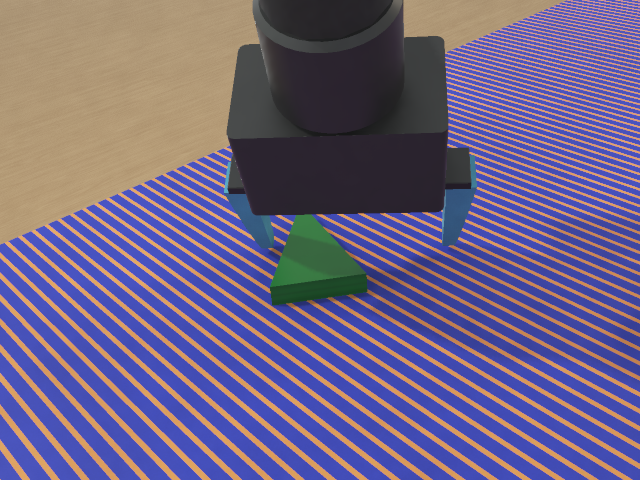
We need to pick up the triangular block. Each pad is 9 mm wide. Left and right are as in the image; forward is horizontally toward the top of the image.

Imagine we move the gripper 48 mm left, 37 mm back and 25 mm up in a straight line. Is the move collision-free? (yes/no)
yes
